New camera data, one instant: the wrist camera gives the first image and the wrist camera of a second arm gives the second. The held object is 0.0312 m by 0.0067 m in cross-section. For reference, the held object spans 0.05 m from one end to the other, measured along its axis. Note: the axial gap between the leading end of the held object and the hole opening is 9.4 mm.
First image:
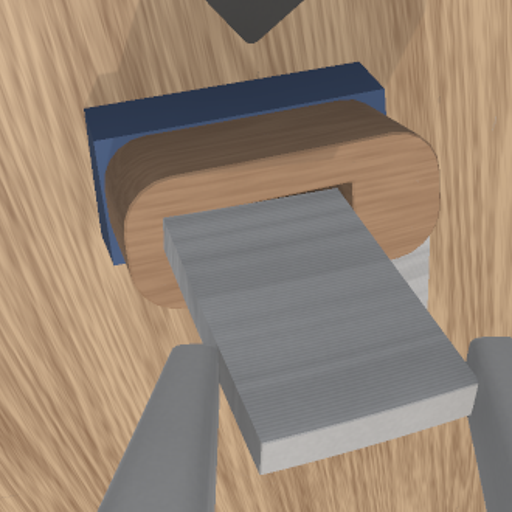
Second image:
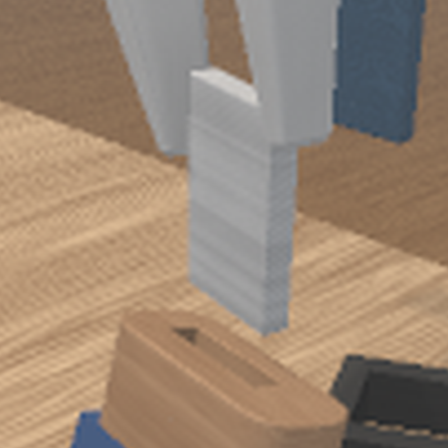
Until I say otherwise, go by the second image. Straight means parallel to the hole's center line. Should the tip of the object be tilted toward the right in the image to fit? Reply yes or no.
no
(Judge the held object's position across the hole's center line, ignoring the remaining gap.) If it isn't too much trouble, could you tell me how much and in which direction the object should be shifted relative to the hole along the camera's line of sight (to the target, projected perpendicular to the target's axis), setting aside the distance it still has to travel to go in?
8.4 mm toward the camera
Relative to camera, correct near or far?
Near
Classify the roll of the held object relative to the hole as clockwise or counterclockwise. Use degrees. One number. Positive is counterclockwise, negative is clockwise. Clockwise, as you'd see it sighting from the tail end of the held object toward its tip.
-3
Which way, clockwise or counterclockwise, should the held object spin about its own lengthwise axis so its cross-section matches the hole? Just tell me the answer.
counterclockwise
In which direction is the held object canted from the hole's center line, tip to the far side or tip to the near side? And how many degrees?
far side, 10 degrees
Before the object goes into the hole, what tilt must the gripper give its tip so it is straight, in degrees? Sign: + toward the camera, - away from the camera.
+10°
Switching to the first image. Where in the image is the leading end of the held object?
(251, 218)
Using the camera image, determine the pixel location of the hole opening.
(272, 219)
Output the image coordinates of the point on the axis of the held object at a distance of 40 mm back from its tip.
(345, 380)
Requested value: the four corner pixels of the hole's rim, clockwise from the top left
(184, 217), (352, 182), (354, 220), (190, 257)
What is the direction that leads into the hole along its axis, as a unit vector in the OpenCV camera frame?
[-0.29, -0.20, 0.94]
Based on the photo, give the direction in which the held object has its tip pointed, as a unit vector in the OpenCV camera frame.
[-0.32, -0.43, 0.84]
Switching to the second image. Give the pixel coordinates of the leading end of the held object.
(236, 304)
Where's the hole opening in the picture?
(224, 355)
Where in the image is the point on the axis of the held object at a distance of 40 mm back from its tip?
(241, 134)
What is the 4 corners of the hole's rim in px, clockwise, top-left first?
(169, 327), (198, 326), (283, 384), (254, 386)
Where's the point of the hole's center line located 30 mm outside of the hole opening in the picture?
(254, 226)
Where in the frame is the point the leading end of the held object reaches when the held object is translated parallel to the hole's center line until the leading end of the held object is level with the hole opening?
(227, 342)
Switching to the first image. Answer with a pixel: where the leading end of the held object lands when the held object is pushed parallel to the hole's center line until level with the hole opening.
(236, 199)
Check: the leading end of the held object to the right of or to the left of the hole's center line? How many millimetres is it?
left, 7.0 mm
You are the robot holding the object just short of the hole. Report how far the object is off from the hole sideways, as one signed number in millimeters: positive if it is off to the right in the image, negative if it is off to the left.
-7.0 mm
